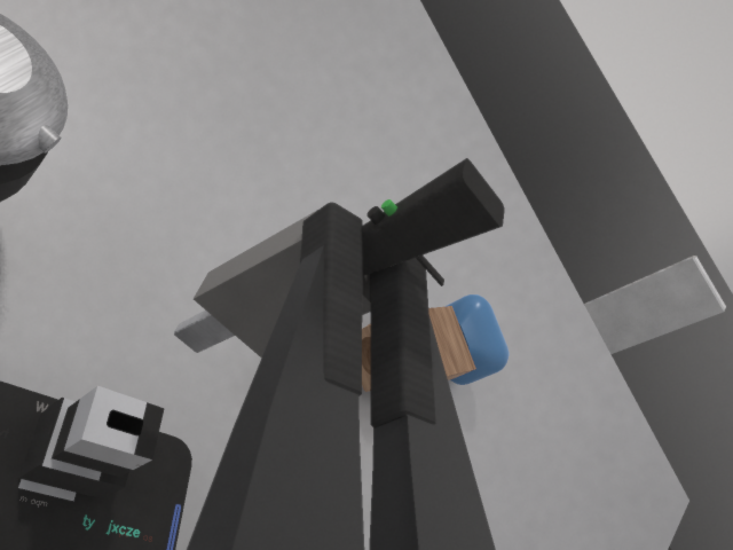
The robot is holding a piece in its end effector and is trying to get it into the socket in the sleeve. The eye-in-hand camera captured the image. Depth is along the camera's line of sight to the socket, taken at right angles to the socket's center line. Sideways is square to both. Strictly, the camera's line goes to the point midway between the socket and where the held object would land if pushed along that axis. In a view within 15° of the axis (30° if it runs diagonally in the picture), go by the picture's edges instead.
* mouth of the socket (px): [125, 422]
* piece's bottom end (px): [187, 338]
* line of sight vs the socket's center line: 29°
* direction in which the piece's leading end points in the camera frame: [-0.75, 0.35, 0.56]
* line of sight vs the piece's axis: 40°
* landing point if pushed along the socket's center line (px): [142, 370]
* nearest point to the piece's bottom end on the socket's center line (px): [171, 394]
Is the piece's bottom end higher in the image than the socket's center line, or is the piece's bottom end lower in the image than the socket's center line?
higher
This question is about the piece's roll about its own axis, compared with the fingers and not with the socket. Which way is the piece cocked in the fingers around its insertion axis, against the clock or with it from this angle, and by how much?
With the clock, 17°
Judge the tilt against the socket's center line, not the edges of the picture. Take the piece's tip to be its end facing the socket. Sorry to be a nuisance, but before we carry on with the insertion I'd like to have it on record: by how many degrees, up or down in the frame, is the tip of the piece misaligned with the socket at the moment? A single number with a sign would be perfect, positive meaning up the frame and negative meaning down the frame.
+6°
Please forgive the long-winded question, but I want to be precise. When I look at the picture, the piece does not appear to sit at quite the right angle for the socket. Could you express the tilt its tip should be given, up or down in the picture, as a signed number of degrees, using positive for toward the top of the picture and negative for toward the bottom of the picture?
-6°
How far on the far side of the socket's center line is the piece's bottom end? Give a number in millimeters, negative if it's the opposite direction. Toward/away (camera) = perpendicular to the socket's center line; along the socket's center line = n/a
10.6
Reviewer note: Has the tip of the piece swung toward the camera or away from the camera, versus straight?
The tip has swung 3° toward the camera.
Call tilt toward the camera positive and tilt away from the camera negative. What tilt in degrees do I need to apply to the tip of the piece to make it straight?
-3°
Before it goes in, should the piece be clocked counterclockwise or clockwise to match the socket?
counterclockwise
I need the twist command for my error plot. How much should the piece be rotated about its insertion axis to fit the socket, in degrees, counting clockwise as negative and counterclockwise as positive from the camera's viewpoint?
15°
